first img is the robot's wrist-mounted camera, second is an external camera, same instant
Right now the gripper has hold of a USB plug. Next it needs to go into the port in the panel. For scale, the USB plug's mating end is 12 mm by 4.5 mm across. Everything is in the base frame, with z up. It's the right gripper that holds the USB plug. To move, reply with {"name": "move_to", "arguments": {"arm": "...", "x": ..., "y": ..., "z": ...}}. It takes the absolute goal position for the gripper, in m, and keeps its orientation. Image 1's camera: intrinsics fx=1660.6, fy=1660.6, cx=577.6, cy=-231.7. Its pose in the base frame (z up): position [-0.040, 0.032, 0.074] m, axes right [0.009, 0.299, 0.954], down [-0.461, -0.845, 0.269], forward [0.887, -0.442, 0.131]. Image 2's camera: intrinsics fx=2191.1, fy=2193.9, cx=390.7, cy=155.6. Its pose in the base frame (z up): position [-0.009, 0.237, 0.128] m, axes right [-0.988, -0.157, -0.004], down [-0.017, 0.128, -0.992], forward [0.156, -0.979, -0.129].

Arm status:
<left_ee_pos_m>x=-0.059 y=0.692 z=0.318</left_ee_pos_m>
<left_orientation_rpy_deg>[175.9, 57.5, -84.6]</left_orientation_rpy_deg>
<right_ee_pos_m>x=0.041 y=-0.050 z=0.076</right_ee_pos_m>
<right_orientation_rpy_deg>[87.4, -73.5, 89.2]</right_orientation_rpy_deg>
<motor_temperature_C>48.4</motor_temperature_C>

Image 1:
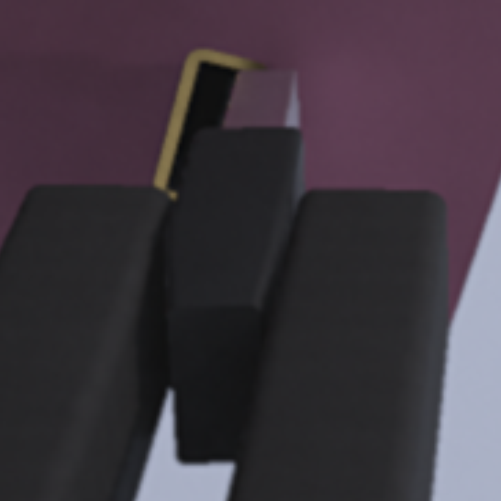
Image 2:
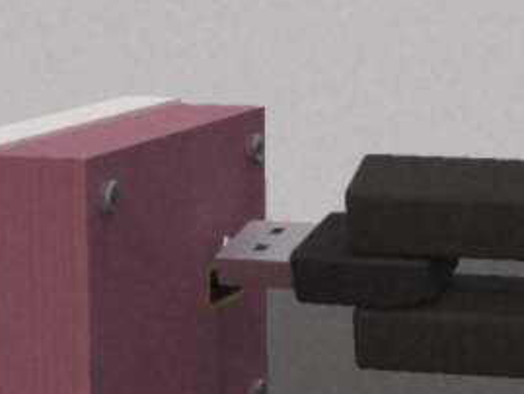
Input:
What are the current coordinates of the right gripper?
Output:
x=0.041 y=-0.050 z=0.076
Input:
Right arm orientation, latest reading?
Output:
[87.4, -73.5, 89.2]
